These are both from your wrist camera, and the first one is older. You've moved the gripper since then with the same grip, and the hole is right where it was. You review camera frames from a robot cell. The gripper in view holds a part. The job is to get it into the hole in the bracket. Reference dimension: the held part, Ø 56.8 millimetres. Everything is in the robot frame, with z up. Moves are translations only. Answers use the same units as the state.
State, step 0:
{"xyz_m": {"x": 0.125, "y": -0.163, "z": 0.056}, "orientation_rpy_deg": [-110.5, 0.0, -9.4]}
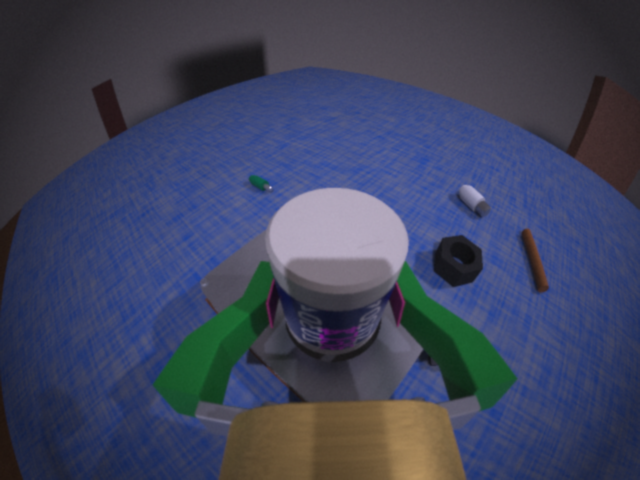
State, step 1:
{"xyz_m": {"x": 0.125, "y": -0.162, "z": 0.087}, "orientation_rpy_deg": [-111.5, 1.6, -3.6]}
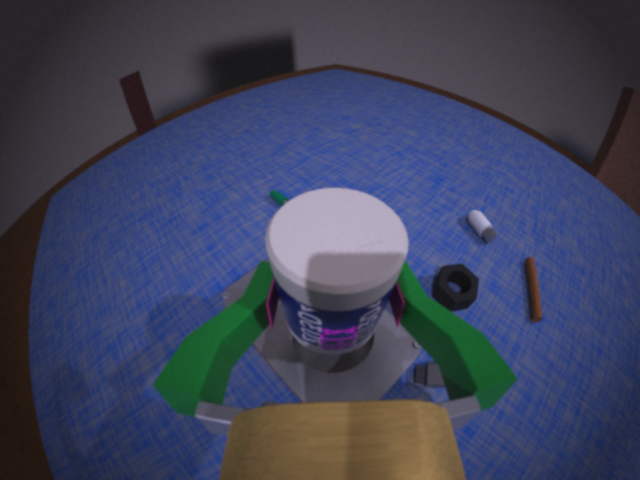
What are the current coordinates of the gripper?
{"x": 0.125, "y": -0.162, "z": 0.087}
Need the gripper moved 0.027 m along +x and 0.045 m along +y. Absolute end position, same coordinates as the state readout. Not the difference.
{"x": 0.152, "y": -0.117, "z": 0.087}
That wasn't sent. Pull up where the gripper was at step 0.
{"x": 0.125, "y": -0.163, "z": 0.056}
